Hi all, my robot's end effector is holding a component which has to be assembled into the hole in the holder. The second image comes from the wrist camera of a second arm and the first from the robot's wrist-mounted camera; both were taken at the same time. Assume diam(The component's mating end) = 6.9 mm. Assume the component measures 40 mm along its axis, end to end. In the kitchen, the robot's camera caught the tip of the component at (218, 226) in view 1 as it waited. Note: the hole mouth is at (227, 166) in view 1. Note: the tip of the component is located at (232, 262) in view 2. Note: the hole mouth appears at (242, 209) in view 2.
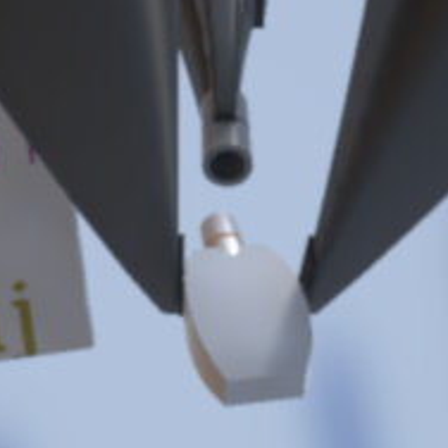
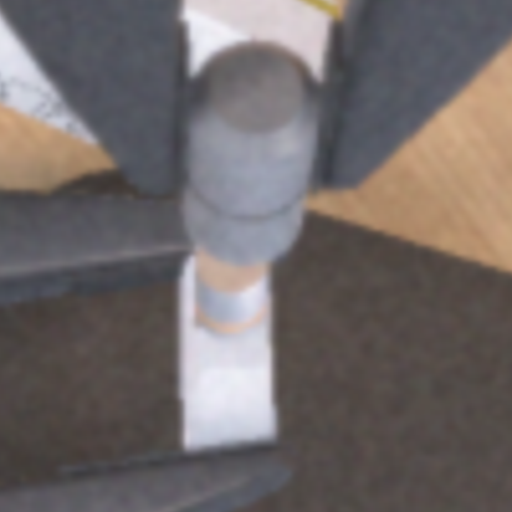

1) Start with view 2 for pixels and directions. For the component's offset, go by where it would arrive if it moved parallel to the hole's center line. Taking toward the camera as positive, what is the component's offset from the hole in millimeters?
-2.2 mm
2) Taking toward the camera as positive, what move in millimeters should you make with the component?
2.2 mm
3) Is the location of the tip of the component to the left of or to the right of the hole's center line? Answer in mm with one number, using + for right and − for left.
-0.4
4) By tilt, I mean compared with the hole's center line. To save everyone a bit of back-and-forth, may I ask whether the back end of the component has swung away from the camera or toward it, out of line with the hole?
Toward
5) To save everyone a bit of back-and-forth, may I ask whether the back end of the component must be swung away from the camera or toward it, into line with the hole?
Away
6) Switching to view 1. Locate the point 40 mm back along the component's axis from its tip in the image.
(265, 387)
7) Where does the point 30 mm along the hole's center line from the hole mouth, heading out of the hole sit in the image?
(232, 264)
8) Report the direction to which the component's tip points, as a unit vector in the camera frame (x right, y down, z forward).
[-0.14, -0.63, 0.76]
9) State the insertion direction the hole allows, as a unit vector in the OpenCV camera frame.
[0.02, -0.63, 0.77]
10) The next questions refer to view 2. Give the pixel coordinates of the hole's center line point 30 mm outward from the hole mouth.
(229, 322)
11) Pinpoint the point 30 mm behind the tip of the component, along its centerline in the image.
(225, 402)
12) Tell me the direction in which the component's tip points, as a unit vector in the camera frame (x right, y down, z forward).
[-0.04, -0.54, -0.84]
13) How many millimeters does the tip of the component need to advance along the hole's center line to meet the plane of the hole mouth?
19.4 mm
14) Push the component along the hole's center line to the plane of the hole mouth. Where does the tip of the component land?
(241, 183)
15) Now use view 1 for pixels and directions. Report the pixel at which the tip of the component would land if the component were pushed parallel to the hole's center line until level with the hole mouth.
(215, 165)
